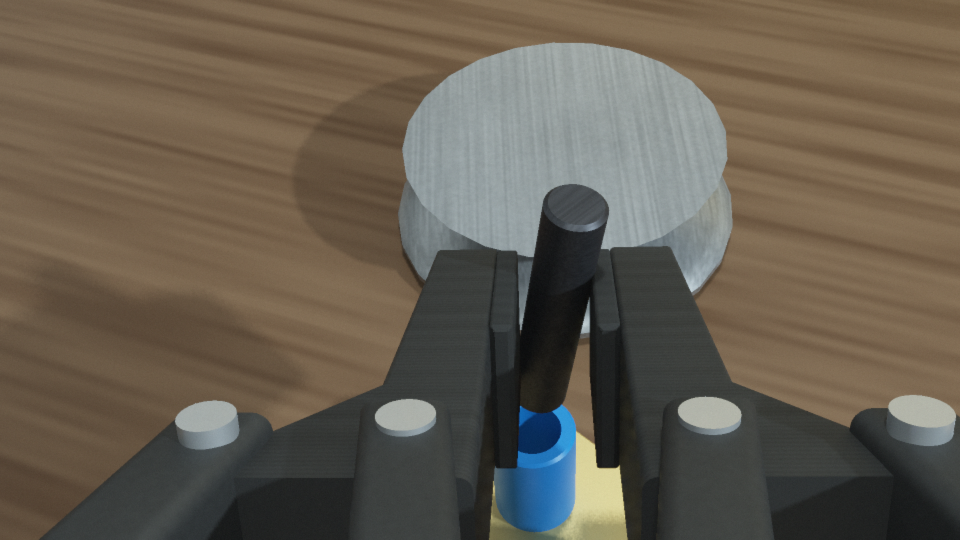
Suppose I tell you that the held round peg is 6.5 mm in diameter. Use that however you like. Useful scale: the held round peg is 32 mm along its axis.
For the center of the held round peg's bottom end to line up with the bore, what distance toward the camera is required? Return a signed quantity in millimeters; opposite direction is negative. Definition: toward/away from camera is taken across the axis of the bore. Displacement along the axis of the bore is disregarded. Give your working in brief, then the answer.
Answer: Lower end at (538, 392), bore at (532, 429)
Gap along the axis ≈ 12.5 mm
Pushed straight in, it lands at (540, 449)
Its miss has a component of 20.6 px toward the camera
Scale that way ≈ 6.6 px/mm
Offset = 20.6 / 6.6 = 3.1 mm
Final answer: -3.1
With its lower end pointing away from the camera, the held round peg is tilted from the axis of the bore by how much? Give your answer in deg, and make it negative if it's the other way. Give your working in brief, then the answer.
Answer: If it were straight, the held round peg would be seen about 36° from end-on
It's seen about 36° from end-on
Its tail end leans 36 - 36 = 0°
Final answer: 0
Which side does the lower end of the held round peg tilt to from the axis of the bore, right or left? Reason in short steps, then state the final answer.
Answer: Lower end at (538, 392)
30 mm back along its center line: (574, 216)
If it were straight, that would be at (531, 214)
The difference has a component of 42.0 px right
At about 10.19 px/mm, that's 42.0 / 10.19 = 4.1 mm
Its tail end leans asin(4.1 / 30) = 8° that way, so its lower end points left
Final answer: Left
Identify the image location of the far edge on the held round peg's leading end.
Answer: (537, 373)
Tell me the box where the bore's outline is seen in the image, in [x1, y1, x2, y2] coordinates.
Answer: [503, 405, 561, 453]
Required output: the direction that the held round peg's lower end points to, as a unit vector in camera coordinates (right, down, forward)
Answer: [-0.08, 0.66, 0.75]
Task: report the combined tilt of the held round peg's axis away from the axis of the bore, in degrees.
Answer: 8°
